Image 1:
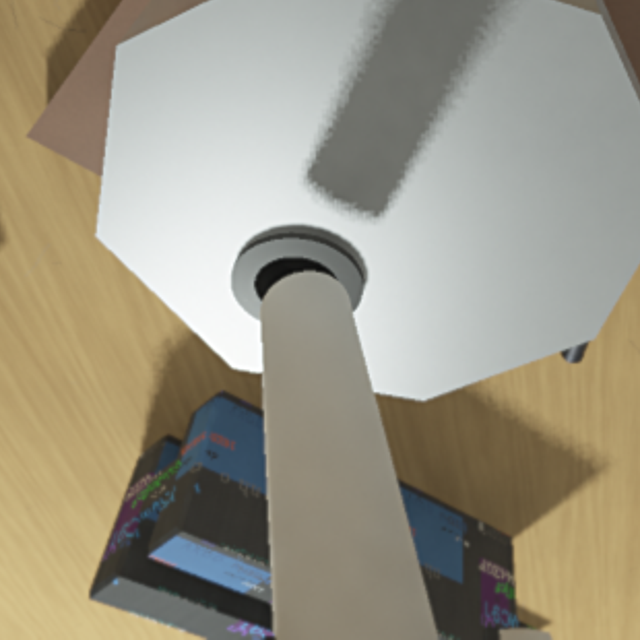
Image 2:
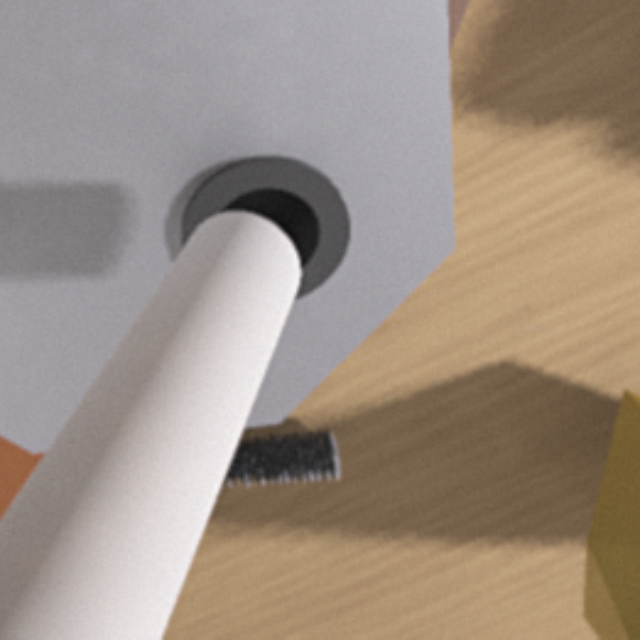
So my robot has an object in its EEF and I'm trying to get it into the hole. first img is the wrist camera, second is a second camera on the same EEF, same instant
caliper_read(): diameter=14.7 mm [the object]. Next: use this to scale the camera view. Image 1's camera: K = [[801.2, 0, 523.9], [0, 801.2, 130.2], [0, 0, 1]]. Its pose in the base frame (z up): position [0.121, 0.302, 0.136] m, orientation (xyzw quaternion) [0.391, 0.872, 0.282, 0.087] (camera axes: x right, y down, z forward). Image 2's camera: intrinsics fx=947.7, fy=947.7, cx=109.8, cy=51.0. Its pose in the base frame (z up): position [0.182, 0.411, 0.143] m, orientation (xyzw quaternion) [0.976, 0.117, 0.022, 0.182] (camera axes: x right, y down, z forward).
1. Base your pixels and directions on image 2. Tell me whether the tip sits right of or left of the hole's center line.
Left
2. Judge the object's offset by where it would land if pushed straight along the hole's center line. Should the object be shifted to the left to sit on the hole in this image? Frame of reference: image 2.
No
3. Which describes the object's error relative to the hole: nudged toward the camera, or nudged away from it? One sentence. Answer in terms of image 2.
It's nudged toward the camera.
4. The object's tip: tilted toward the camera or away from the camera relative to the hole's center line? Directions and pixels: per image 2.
Away
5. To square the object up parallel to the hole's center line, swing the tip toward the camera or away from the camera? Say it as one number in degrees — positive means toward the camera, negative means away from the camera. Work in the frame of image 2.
11
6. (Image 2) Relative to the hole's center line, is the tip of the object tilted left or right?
Right
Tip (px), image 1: (305, 311)
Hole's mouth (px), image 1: (297, 287)
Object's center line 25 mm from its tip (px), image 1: (319, 400)
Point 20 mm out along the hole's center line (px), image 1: (276, 379)
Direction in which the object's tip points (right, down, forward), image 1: [-0.32, -0.29, 0.90]
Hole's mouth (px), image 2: (266, 235)
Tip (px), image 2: (242, 265)
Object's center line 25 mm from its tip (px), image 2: (185, 373)
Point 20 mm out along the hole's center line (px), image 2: (292, 328)
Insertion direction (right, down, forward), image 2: [0.00, -0.36, 0.93]
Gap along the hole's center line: 0.009 m
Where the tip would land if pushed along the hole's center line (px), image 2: (233, 227)
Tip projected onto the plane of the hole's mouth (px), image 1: (313, 273)
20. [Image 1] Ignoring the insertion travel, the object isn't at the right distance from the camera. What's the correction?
Move it farther from the camera.
